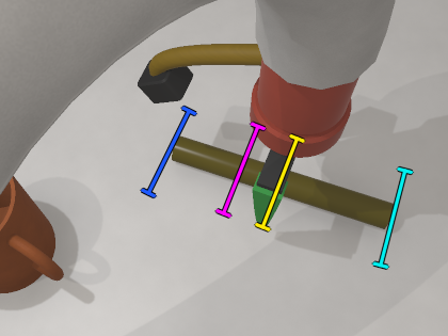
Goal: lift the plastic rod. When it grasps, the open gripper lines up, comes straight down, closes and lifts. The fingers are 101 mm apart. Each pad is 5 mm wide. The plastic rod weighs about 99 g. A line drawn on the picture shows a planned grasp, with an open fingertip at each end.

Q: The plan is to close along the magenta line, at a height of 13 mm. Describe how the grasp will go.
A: It's held firmly, and lifts cleanly.
